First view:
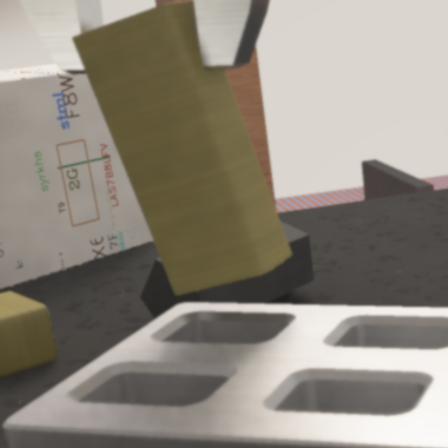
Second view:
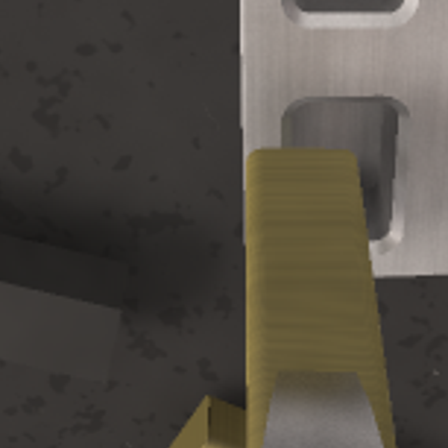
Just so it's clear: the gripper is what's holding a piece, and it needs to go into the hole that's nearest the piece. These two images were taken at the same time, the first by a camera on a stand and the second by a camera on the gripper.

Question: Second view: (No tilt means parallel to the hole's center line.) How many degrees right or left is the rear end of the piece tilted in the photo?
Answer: 2° left.

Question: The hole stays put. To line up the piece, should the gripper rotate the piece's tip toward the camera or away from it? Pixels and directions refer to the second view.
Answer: Rotate the tip 14° away from the camera.

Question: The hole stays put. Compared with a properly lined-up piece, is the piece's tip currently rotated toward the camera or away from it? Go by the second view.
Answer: The tip is rotated 14° toward the camera.

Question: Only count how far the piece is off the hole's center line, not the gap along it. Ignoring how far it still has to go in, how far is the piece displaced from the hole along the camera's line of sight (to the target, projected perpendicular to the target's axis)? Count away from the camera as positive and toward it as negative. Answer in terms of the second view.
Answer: -1.5 mm

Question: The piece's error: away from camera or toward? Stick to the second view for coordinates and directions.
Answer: Toward the camera.

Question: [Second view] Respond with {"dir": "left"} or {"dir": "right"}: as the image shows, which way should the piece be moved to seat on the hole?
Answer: {"dir": "right"}

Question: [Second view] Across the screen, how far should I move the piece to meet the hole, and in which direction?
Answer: 8.7 mm to the right
